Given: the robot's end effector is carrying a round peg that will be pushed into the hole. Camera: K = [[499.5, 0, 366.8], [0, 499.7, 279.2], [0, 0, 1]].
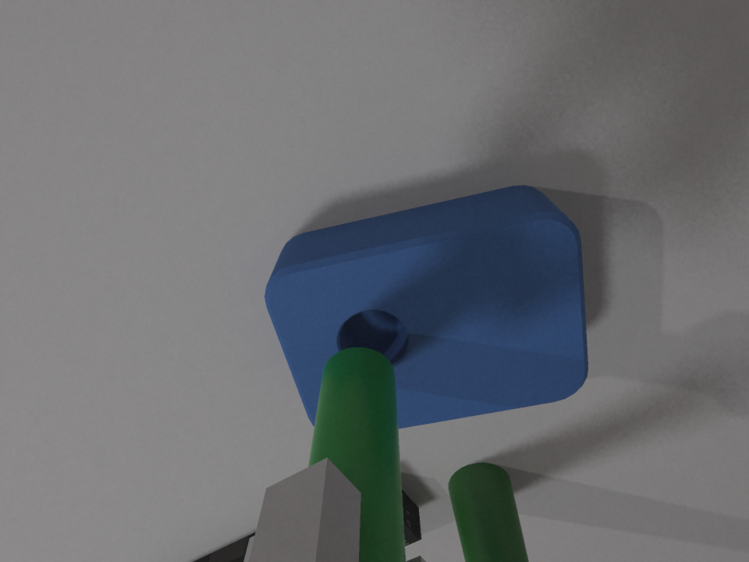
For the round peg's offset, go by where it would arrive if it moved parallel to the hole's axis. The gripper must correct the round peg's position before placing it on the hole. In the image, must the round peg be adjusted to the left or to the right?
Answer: To the right
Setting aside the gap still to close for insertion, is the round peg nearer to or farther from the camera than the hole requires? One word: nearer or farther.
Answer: farther
